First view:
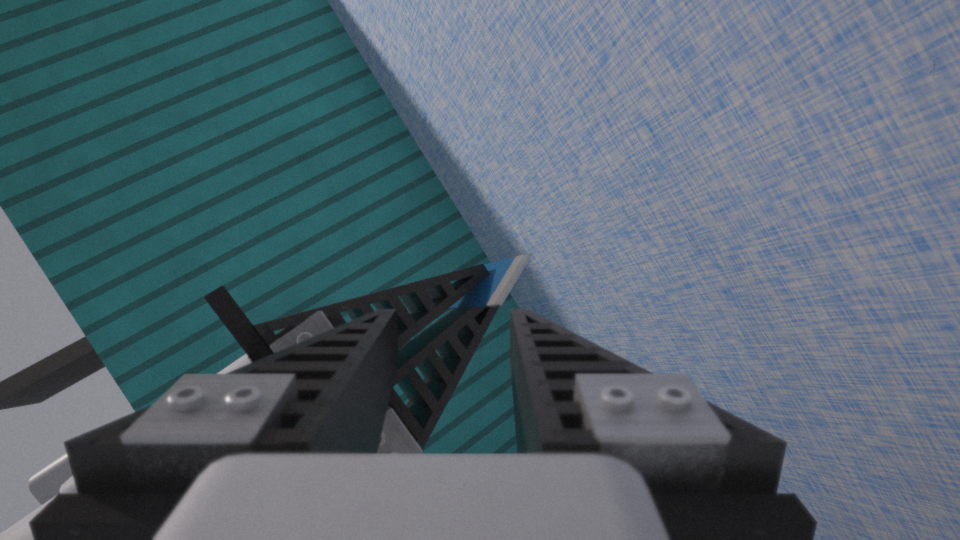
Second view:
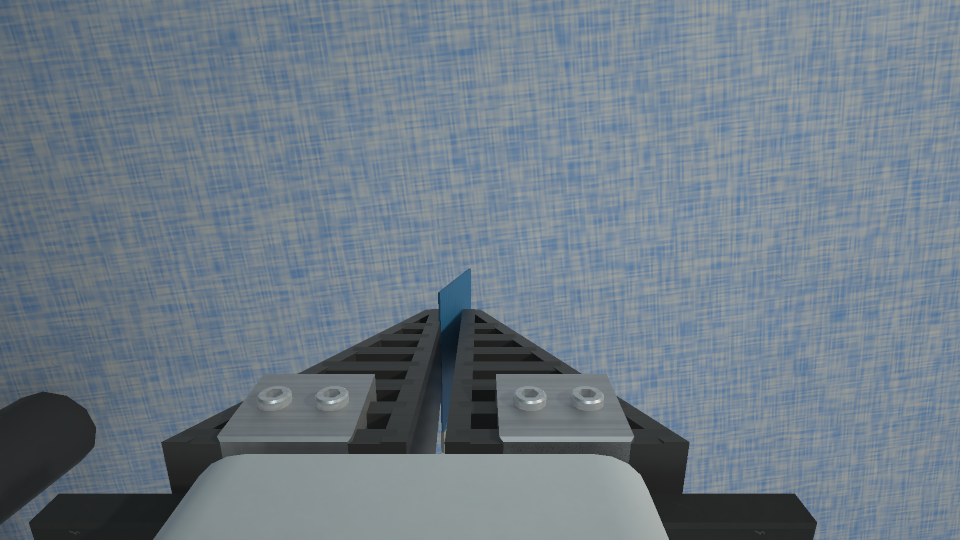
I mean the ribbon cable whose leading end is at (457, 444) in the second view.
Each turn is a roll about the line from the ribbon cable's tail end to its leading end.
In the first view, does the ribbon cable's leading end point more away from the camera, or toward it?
toward

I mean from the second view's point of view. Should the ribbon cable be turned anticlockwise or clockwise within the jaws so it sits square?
anticlockwise
